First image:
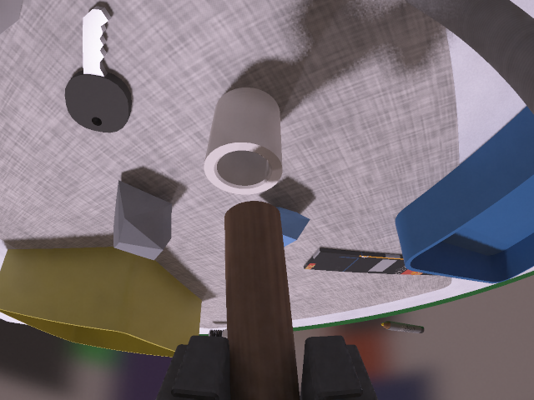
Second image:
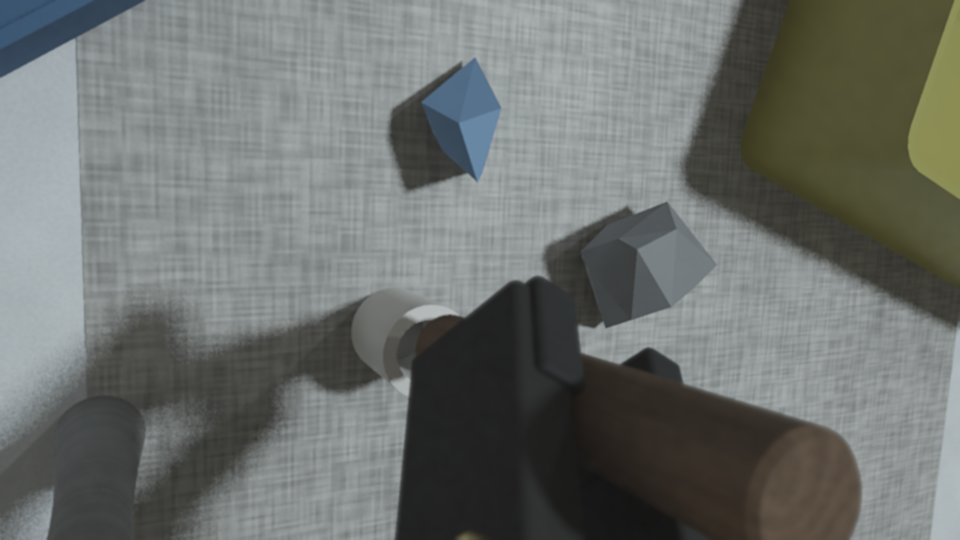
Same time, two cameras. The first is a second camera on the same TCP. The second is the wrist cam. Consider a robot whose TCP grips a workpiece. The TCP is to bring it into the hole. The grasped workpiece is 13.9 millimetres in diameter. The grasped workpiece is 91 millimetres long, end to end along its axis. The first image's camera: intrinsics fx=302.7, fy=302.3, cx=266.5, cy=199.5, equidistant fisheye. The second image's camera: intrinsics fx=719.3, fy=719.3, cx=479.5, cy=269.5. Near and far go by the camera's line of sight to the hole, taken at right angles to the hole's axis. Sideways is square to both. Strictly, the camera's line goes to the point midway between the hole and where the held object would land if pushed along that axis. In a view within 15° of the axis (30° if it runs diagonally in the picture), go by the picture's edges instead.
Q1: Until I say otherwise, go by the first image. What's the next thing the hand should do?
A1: Swing the workpiece's tail end 5 deg to the left and 2 deg nearer to the camera, pivoting on its tip. Move the workpiece 2.9 mm to the left and 2.7 mm nearer to the camera. Then slide it straight in.

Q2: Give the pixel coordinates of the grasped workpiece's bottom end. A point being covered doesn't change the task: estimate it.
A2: x=252, y=214

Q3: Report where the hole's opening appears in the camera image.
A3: x=243, y=171

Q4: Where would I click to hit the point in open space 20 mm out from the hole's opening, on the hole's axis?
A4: x=239, y=237

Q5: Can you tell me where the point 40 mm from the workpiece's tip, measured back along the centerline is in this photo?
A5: x=263, y=381

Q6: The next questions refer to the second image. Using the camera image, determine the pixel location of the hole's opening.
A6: x=428, y=352

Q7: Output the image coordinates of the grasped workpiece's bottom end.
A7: x=446, y=347

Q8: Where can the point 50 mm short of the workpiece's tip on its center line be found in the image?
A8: x=574, y=402

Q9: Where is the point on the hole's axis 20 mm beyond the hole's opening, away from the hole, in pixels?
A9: x=467, y=376

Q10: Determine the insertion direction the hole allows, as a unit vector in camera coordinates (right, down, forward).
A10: [-0.44, -0.13, 0.89]

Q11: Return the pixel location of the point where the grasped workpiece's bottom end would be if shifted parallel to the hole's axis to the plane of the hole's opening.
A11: x=425, y=335

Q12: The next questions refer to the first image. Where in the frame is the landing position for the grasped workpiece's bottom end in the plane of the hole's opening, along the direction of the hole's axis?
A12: x=253, y=177
